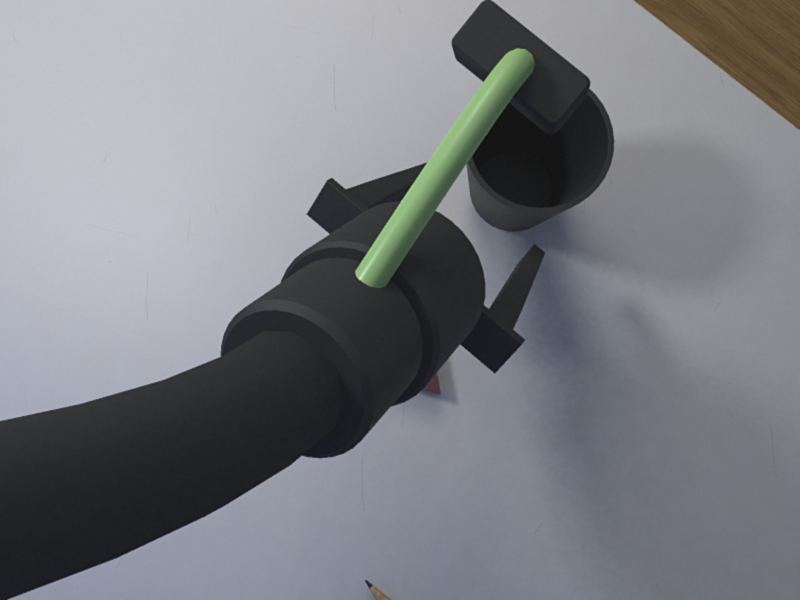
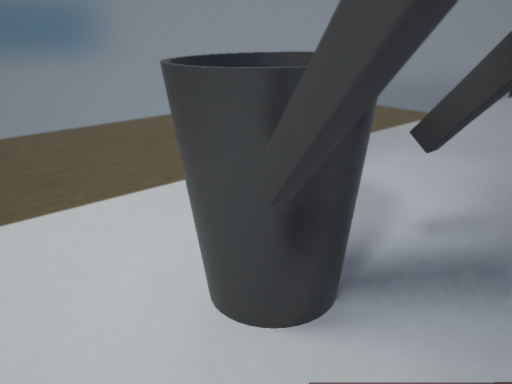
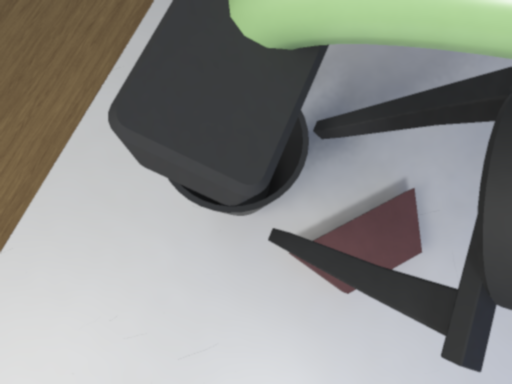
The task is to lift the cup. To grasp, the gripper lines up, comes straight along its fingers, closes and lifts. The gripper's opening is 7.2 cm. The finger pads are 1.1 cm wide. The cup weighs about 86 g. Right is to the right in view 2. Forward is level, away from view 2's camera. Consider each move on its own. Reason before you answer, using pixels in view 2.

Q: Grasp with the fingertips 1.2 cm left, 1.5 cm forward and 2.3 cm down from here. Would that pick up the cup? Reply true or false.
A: Open fingertips: [245, 230] and [372, 184]
Their height above the table: 5.2 cm
Way in: clear.
The fingers overlap it by 2.8 cm from their tips.
They meet a corner or a slope.
That's too steep for friction to hold.
Answer: false

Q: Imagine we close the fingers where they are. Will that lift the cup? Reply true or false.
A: Open fingertips: [283, 183] and [417, 142]
Their height above the table: 7.5 cm
Way in: clear.
Between the pads: nothing. They close 0.2 cm to the side of it.
Answer: false
